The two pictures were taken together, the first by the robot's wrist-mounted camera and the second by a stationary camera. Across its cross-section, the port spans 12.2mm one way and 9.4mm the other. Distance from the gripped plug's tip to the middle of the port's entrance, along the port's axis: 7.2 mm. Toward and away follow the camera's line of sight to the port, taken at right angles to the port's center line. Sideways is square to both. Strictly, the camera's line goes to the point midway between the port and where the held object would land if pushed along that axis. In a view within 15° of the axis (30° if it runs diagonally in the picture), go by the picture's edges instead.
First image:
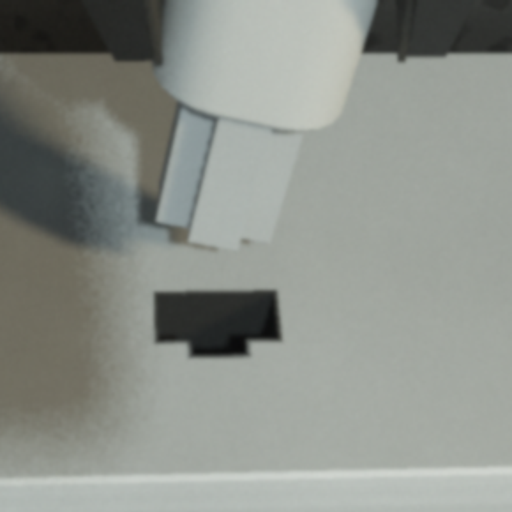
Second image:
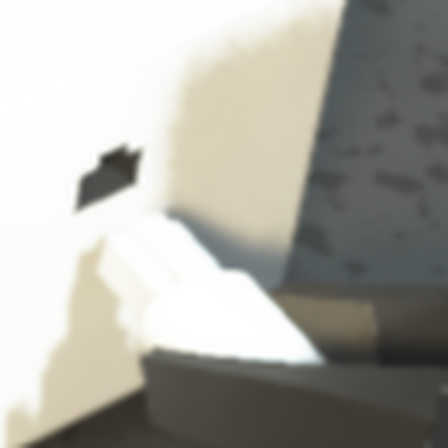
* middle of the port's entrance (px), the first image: [217, 316]
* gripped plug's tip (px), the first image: [213, 214]
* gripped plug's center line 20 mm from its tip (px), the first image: [259, 39]
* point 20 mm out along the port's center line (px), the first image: [220, 151]
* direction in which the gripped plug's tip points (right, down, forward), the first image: [-0.24, 0.63, 0.74]
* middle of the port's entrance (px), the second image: [108, 180]
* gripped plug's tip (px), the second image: [136, 246]
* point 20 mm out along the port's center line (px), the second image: [207, 256]
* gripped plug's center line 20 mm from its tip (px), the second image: [214, 334]
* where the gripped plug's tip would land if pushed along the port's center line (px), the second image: [102, 218]
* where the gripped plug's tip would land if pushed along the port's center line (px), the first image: [212, 269]
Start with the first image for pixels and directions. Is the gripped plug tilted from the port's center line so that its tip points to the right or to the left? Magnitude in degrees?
left, 11 deg
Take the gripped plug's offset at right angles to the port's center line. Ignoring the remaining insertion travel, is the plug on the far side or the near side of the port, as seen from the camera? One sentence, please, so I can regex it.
It is on the far side.
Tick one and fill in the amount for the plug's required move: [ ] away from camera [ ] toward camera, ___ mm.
Toward camera, 7.3 mm
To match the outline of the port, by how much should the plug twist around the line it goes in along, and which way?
Anticlockwise, 4°.
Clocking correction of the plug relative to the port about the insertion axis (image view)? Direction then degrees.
CCW 4 deg
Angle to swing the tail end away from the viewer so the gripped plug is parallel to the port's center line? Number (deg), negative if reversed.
-1
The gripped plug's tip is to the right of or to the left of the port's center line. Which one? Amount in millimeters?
left, 0.5 mm
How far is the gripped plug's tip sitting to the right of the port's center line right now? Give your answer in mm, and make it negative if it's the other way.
-0.5
